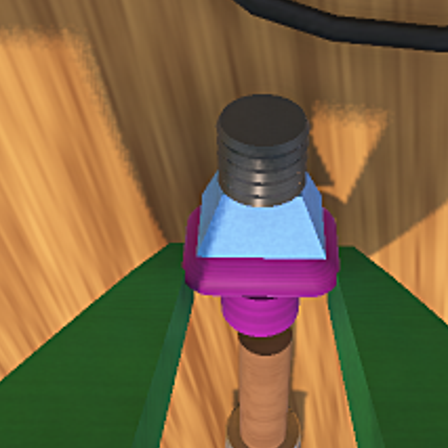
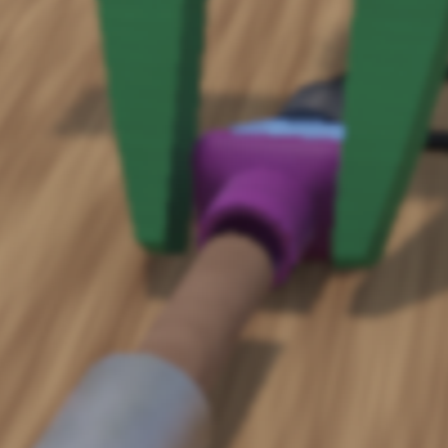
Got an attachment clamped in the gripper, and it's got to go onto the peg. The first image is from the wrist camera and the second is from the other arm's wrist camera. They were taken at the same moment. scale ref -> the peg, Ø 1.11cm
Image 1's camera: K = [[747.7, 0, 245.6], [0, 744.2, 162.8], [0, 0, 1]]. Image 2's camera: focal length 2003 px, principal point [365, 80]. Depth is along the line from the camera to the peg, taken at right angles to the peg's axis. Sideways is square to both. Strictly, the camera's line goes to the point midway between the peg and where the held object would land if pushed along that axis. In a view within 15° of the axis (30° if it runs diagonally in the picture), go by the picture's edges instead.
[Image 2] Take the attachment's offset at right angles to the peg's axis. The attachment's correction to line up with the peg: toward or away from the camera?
Toward

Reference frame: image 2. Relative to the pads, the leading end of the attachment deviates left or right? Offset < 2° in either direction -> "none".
none

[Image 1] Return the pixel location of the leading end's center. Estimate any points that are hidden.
[260, 305]

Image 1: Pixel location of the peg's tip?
[265, 332]

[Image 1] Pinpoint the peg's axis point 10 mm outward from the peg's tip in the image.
[265, 301]

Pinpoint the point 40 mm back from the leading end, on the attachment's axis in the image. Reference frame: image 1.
[262, 152]

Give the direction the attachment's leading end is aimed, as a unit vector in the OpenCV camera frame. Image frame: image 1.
[0.00, 0.76, 0.65]

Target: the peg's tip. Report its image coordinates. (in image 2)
[236, 269]

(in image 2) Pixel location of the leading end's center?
[245, 248]

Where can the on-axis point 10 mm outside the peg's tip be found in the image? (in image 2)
[256, 237]

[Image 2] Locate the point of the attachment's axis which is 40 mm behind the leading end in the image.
[318, 134]

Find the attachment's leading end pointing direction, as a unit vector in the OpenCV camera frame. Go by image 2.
[-0.25, 0.40, -0.88]

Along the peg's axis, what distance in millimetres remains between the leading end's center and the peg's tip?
8 mm

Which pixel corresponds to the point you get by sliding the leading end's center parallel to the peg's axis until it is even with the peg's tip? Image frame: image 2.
[229, 273]

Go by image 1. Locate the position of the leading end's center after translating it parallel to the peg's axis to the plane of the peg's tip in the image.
[259, 329]
